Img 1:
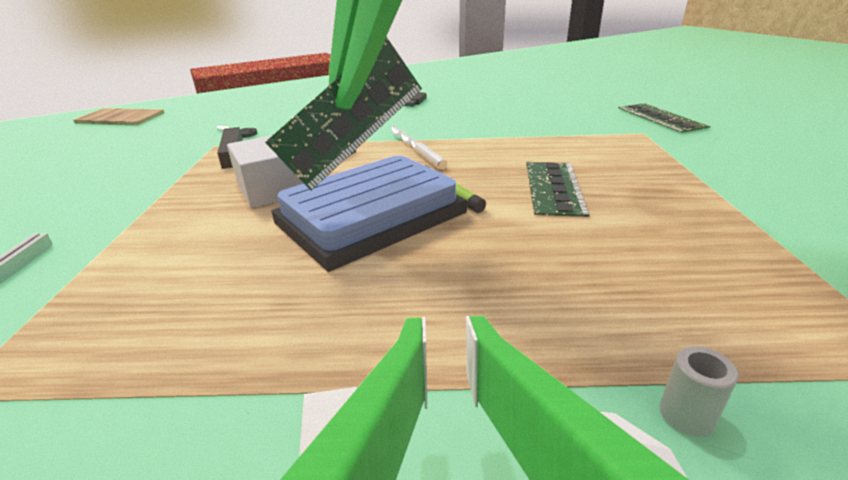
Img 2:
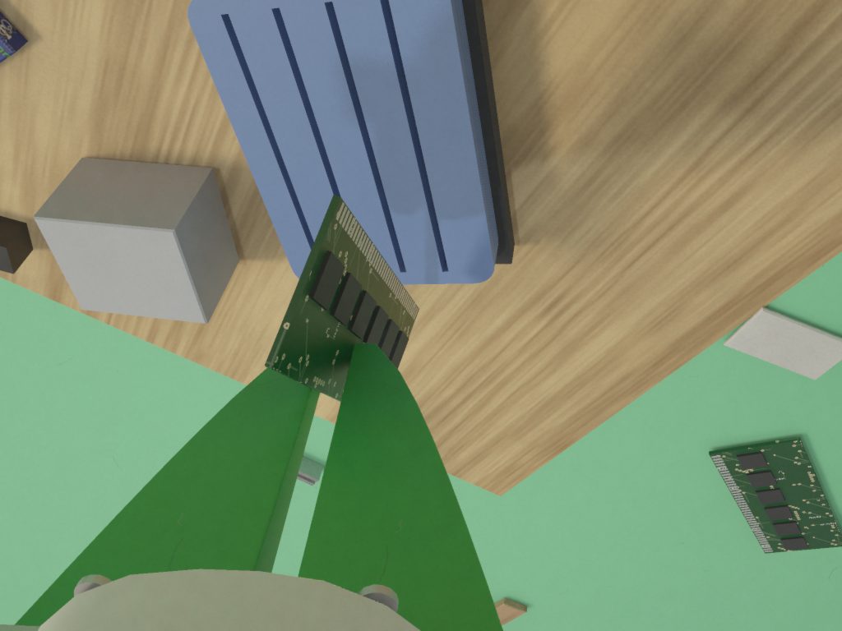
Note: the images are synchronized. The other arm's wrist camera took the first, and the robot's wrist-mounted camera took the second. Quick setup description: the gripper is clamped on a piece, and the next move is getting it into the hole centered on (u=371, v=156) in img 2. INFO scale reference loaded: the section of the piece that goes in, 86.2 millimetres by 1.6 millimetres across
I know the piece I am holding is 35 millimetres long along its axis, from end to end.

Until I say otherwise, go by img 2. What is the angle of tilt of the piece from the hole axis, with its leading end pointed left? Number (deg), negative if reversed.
-2
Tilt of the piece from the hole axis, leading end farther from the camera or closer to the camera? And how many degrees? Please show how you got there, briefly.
If it were straight, the piece would be seen about 45° from end-on
It's seen about 78° from end-on
Its tail end leans 78 - 45 = 33° farther from the camera, so its leading end points closer to the camera
=> Closer, 33 degrees
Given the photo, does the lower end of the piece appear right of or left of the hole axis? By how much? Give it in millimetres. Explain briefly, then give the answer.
Leading end at [386, 264], hole at [371, 156]
Gap along the axis ≈ 37.3 mm
Pushed straight in, it lands at [414, 173]
Its miss has a component of 45.9 px right
Scale that way ≈ 3.65 px/mm
Offset = 45.9 / 3.65 = 12.6 mm
=> Right, 12.6 mm
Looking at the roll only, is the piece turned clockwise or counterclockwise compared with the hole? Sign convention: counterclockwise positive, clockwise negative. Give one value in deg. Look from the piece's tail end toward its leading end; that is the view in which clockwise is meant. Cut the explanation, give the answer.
-9
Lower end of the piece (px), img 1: [367, 138]
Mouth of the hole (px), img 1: [371, 189]
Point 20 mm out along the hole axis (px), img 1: [368, 159]
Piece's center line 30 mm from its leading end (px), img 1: [332, 95]
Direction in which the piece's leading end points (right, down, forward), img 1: [0.56, 0.67, 0.49]
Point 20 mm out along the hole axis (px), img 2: [354, 201]
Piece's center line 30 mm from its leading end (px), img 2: [341, 379]
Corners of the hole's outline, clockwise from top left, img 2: [326, 9], [334, 8], [405, 268], [399, 268]
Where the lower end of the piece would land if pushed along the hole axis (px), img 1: [373, 198]
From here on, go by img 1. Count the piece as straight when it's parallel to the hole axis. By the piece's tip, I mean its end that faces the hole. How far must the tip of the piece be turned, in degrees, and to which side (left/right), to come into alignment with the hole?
33 degrees, left
